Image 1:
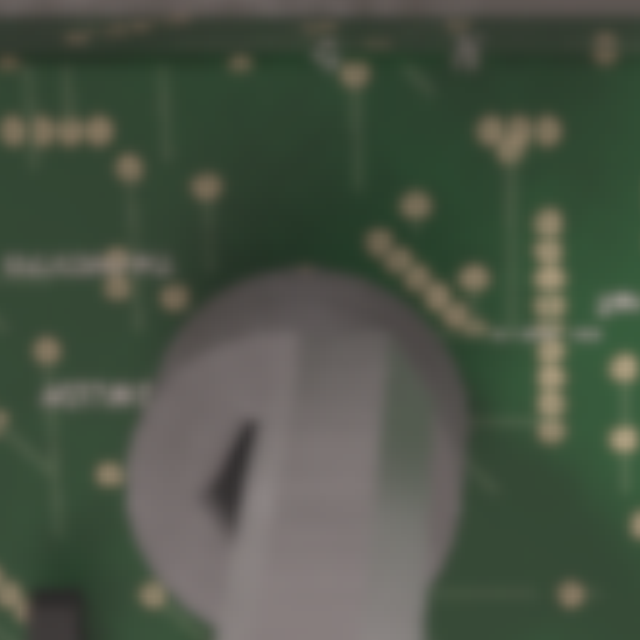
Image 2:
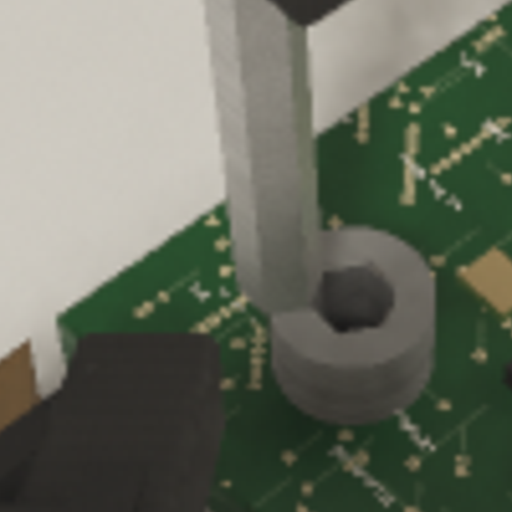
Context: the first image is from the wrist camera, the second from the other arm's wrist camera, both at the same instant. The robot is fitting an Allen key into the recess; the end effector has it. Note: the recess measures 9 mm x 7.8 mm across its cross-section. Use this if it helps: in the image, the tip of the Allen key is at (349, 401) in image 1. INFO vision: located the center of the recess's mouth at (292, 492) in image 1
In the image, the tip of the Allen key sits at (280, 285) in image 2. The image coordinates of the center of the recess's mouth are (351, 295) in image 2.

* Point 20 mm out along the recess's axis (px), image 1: (257, 636)
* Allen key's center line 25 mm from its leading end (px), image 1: (326, 581)
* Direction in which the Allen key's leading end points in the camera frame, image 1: [-0.03, -0.40, 0.91]
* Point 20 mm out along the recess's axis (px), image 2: (349, 177)
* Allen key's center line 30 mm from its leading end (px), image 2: (262, 89)
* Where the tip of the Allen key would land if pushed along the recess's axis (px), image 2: (282, 309)
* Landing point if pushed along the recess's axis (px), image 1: (354, 375)
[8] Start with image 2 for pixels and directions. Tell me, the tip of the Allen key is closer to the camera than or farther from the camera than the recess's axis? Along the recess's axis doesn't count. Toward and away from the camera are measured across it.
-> Closer
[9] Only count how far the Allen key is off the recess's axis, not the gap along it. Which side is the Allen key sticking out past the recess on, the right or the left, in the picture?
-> left
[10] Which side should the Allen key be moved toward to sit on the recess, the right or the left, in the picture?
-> right
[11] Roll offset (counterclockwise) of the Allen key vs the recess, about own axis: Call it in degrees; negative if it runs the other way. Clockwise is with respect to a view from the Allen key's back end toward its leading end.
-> 0
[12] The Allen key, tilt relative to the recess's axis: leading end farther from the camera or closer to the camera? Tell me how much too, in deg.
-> Closer, 1°
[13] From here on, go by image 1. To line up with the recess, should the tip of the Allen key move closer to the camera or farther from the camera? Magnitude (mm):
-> Farther, 7.0 mm
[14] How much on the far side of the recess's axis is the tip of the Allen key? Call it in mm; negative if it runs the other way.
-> -7.0
